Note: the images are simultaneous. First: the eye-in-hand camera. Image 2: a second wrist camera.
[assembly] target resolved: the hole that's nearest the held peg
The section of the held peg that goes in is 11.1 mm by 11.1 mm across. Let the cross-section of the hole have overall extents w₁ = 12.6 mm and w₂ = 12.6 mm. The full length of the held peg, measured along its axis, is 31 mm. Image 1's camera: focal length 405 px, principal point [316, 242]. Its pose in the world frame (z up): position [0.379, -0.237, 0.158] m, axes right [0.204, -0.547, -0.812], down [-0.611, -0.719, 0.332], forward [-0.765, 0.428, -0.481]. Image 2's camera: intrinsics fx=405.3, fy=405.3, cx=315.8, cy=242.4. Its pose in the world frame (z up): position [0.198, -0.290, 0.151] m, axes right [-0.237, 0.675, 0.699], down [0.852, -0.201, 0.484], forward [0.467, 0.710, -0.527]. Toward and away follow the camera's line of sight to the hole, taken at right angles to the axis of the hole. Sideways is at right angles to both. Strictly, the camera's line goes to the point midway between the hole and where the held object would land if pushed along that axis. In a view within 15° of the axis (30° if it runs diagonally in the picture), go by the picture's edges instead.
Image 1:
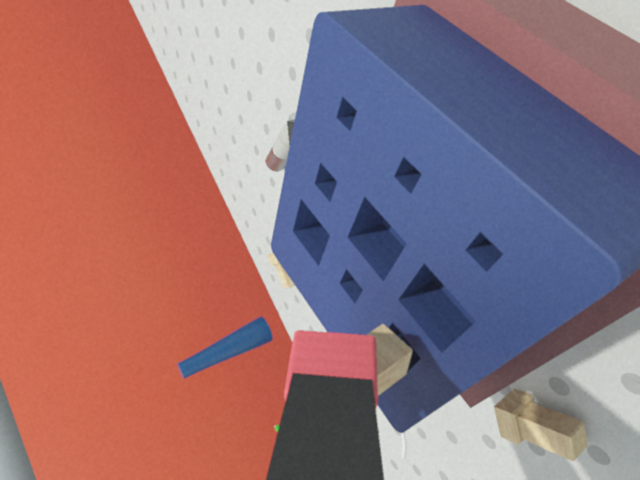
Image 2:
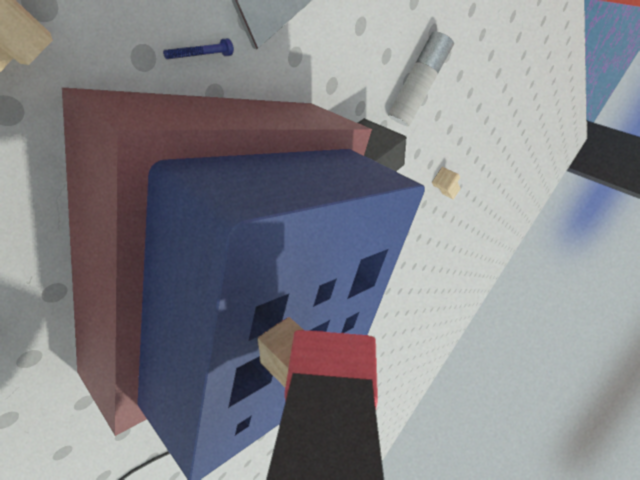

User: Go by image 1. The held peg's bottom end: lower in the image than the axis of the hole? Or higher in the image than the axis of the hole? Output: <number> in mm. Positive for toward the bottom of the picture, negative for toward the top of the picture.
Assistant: -0.6
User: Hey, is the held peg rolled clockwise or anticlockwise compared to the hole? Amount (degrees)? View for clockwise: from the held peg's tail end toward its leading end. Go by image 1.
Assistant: Anticlockwise, 16°
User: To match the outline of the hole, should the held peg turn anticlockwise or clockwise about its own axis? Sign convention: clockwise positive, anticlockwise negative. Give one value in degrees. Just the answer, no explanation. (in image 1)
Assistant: 16
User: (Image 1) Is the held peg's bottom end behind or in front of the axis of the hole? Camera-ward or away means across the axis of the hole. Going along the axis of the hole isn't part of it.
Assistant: In front
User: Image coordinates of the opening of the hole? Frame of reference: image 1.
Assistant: [398, 349]
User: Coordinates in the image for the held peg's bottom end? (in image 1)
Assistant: [396, 348]
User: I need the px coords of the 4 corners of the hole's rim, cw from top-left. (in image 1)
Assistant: [392, 322], [421, 358], [404, 375], [378, 340]
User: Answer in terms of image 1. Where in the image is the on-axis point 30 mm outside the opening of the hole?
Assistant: [315, 402]
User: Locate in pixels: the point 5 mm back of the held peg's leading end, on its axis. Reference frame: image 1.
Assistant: [383, 357]
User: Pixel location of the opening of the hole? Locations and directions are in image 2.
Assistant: [269, 316]
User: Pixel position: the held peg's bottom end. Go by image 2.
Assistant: [273, 338]
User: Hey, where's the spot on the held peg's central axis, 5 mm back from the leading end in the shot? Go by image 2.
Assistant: [284, 349]
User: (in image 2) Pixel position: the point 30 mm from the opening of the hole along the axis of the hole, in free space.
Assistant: [347, 387]
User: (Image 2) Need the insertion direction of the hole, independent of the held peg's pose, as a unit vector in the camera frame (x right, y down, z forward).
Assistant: [-0.70, -0.48, 0.53]
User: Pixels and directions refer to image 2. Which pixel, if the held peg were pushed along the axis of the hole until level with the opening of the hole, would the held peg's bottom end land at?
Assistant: [265, 330]
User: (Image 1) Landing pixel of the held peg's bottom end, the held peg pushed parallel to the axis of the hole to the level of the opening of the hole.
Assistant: [405, 342]
